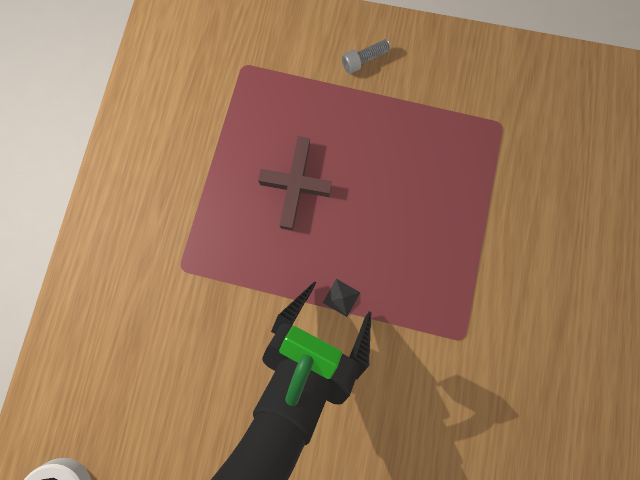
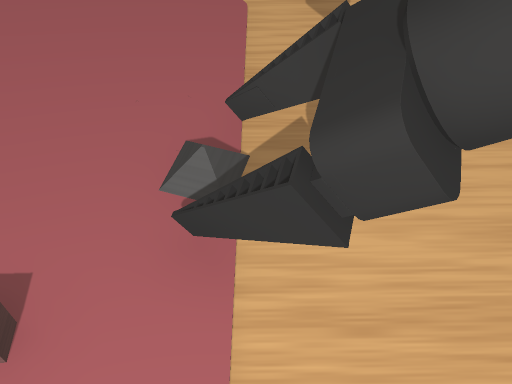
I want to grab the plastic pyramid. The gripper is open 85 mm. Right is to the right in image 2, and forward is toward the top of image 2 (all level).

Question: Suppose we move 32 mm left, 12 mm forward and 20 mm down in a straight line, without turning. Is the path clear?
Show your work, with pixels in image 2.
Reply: Path of the gripper's tip: (211, 161) to (161, 168)
Height above the table: 11 mm to -9 mm
After 9 mm, a finger hits the table at (231, 120).
Answer: No.
